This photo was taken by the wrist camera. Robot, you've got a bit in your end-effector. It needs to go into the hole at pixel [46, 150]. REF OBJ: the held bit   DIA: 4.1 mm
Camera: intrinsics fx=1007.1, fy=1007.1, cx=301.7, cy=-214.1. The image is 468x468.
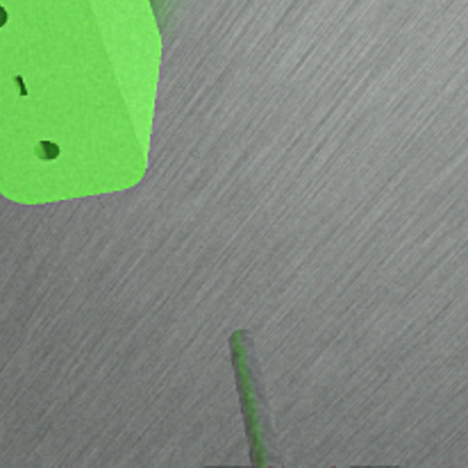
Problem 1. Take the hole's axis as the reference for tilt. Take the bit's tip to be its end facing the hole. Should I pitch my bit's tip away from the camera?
No.

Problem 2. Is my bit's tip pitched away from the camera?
Yes.

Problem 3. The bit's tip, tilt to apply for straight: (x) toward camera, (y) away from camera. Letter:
x

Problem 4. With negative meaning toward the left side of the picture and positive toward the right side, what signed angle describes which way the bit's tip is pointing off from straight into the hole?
-7°

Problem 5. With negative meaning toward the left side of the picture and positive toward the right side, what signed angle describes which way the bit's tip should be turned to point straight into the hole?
+7°

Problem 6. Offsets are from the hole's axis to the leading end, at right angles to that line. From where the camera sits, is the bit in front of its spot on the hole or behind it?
behind

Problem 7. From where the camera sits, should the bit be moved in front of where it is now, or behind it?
in front

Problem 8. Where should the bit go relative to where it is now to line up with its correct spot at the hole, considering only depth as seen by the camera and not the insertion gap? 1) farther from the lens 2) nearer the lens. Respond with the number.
2

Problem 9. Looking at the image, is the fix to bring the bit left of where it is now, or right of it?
The fix is to bring it left.

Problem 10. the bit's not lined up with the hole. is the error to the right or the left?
to the right
